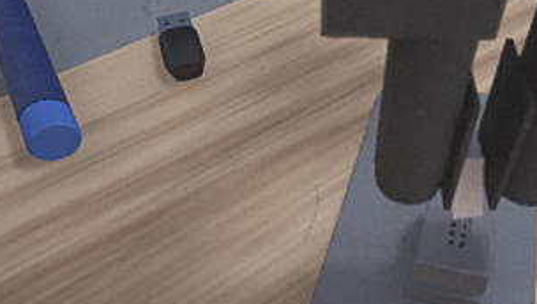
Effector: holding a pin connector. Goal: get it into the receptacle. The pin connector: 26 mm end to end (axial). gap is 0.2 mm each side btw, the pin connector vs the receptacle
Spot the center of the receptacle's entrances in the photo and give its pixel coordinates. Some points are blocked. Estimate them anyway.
[457, 234]

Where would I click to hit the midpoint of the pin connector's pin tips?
[465, 221]

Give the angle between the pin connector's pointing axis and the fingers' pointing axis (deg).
12

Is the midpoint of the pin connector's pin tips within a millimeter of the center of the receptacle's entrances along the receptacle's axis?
no

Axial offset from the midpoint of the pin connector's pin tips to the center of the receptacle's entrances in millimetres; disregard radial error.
4.1 mm

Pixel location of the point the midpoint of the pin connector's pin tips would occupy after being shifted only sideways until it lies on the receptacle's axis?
[459, 224]

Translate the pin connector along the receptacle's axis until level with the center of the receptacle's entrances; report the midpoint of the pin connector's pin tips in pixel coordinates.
[462, 232]

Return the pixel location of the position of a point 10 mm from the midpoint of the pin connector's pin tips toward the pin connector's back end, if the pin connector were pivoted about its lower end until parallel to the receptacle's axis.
[471, 195]

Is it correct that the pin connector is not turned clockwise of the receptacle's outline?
Yes

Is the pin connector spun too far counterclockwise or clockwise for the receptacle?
Counterclockwise

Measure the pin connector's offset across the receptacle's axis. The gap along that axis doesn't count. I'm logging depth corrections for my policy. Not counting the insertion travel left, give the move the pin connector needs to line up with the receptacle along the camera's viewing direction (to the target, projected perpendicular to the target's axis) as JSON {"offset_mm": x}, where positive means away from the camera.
{"offset_mm": -1.0}

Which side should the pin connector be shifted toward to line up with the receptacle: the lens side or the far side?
the lens side

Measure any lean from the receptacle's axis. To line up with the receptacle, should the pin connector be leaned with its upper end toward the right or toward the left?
Its upper end should be leaned toward the right.
